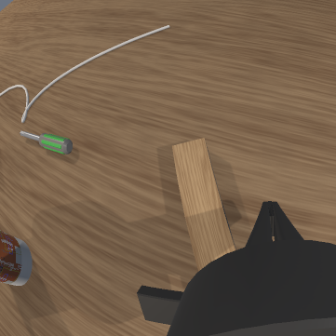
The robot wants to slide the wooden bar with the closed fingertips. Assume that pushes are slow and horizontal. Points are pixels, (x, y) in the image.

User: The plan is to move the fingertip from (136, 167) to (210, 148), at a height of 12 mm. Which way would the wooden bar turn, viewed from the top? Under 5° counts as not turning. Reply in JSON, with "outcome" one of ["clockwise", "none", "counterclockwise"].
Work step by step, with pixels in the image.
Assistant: In the image, it goes mostly right.
The center of mass is at (205, 214).
The push's line passes above the center of mass.
Pushing right, above the center of mass, turns it clockwise.
Answer: {"outcome": "clockwise"}
